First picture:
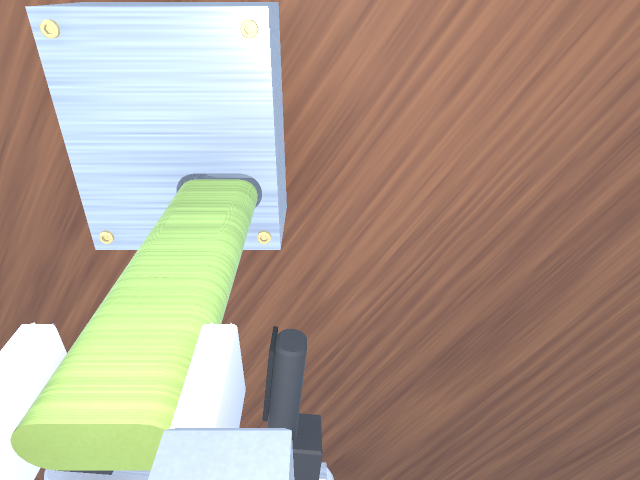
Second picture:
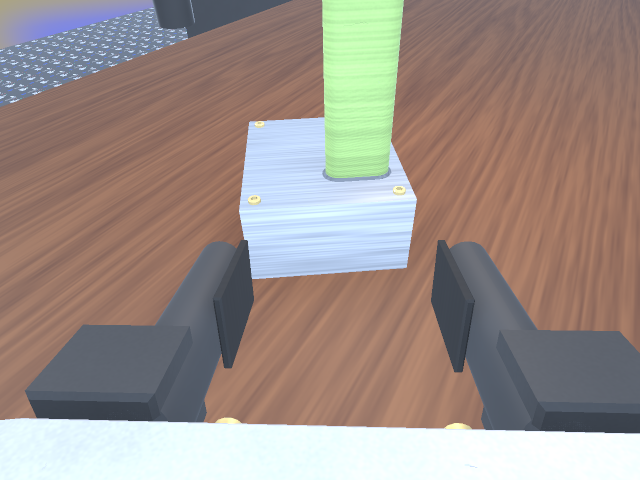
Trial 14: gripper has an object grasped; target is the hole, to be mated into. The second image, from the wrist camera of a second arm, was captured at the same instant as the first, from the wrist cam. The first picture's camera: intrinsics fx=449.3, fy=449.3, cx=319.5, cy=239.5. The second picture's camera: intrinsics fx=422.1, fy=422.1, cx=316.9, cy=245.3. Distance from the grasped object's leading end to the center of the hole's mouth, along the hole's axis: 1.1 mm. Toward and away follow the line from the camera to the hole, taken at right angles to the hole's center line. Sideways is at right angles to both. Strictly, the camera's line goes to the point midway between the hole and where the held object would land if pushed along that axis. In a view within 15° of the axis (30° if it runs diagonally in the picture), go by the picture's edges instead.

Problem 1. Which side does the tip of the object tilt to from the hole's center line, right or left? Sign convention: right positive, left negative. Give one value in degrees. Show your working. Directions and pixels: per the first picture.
Tip at x=218, y=195
50 mm back along its center line: x=177, y=281
If it were straight, that would be at x=177, y=281
The difference has a component of 0.2 px left
At about 4.36 px/mm, that's 0.2 / 4.36 = 0.0 mm
Its rear end leans asin(0.0 / 50) = 0° that way
Answer: 0
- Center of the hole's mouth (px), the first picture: x=219, y=192
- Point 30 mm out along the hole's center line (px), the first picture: x=198, y=236
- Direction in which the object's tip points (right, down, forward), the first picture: [0.00, -0.50, 0.87]
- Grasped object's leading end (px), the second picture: x=356, y=169
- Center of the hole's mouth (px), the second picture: x=356, y=171
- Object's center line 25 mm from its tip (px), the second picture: x=359, y=111
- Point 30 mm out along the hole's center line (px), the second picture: x=359, y=100
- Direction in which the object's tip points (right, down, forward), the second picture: [0.03, 0.76, 0.65]
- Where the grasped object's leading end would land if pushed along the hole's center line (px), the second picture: x=356, y=172
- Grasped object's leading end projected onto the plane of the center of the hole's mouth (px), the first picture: x=219, y=193
